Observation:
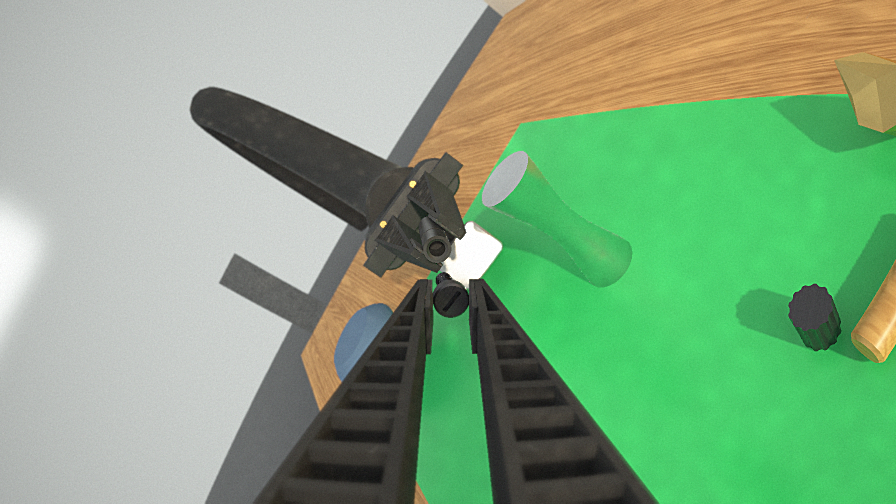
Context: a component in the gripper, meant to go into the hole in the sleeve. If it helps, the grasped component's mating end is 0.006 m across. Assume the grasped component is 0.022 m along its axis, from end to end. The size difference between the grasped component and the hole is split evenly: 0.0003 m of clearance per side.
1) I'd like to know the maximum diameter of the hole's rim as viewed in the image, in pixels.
16 px
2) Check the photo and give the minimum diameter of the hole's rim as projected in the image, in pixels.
16 px
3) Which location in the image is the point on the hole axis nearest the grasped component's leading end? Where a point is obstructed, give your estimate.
(443,267)
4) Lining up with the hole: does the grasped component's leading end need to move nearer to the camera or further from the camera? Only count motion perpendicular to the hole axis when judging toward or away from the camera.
nearer
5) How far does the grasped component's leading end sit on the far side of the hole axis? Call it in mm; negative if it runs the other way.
4.4
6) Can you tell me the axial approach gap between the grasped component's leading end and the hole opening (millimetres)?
24.8 mm
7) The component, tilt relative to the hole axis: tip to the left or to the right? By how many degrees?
left, 1 deg
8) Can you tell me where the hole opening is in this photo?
(437,249)
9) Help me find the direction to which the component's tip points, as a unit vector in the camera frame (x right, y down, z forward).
[-0.12, -0.24, 0.96]
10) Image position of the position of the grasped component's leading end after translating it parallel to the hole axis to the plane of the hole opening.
(437,260)
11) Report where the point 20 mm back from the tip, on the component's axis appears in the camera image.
(450,299)
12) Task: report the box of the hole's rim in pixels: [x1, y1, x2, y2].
[429, 241, 445, 257]
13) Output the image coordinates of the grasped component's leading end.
(443,279)
